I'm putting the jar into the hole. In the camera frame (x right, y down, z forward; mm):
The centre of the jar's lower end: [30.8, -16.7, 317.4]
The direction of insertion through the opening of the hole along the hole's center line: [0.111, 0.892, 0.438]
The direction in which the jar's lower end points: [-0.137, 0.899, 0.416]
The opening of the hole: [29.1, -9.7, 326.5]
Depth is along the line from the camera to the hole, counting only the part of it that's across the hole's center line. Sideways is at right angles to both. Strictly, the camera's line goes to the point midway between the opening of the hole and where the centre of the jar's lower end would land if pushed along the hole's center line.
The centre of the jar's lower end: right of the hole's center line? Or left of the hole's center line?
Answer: right

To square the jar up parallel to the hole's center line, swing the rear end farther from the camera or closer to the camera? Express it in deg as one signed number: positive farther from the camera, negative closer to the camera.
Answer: -2

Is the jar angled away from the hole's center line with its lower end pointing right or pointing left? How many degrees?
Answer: 14 degrees left

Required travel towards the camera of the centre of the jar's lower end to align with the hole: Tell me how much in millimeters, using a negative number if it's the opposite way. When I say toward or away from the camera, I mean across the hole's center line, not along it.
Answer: -5.0
